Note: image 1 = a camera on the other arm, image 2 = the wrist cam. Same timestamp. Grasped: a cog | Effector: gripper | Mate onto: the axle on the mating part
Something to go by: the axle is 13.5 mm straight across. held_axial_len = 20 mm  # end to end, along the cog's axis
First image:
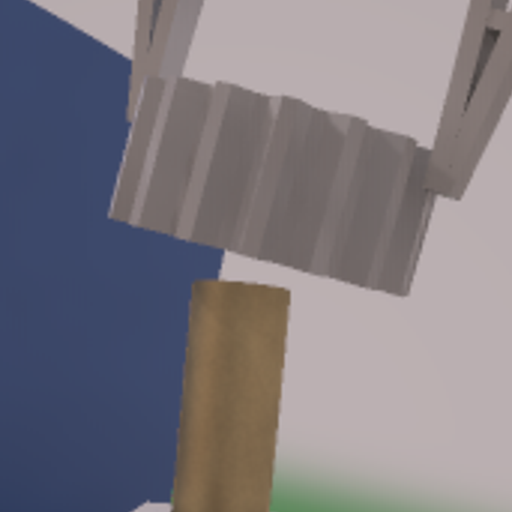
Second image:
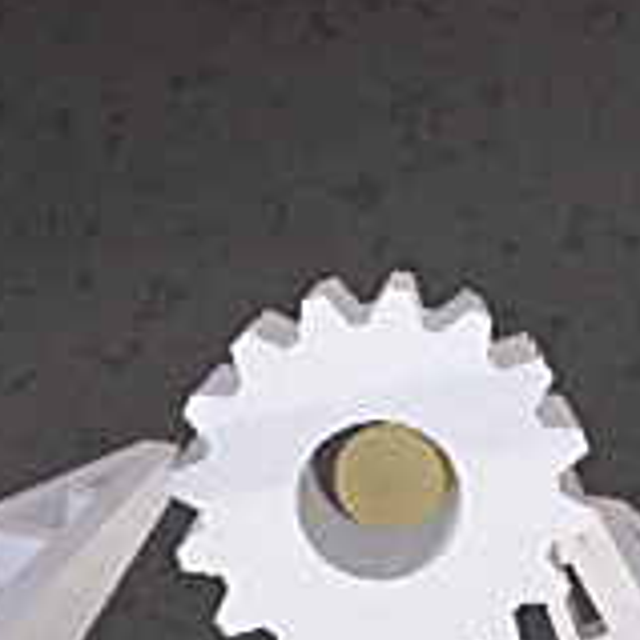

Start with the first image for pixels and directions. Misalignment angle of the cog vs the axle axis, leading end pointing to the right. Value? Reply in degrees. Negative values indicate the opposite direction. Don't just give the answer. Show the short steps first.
Leading end at (257, 254)
10 mm back along its center line: (276, 186)
If it were straight, that would be at (264, 185)
The difference has a component of 11.9 px to the right
At about 7.15 px/mm, that's 11.9 / 7.15 = 1.7 mm
Its back end leans asin(1.7 / 10) = 10° that way, so its leading end points to the left
Answer: -10

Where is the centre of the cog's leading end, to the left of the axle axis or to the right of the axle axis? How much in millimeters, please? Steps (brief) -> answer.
Leading end at (257, 254), axle at (241, 286)
Gap along the axis ≈ 5.0 mm
Pushed straight on, it lands at (254, 289)
Its miss has a component of 12.7 px to the right
Scale that way ≈ 7.24 px/mm
Offset = 12.7 / 7.24 = 1.8 mm
Answer: Right, 1.8 mm

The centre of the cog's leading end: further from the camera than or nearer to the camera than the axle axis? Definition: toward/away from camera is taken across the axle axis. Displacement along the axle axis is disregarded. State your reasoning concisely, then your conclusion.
The first image: leading end at (257, 254), axle at (241, 286)
The second image: leading end at (384, 457), axle at (389, 479)
Let g be the gap along the axis, d the offset away from the first image's camera, and s the offset to the right in the first image
s ≈ 1.8 mm
In the first image it looks 4.7 mm out along the axis: 1.0 g - 0.08 d = 4.7
In the second image it looks -2.4 mm across the axis (down is positive): -0.96 d + 0.28 s = -2.4
Solving: g = 4.9 mm, d = 3.0 mm
Answer: Further

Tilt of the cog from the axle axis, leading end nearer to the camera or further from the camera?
Further
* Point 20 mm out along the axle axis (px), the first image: (255, 144)
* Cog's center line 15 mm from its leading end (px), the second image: (380, 490)
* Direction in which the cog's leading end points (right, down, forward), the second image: [-0.05, -0.22, 0.97]
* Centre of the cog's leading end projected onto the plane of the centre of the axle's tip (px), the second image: (394, 451)
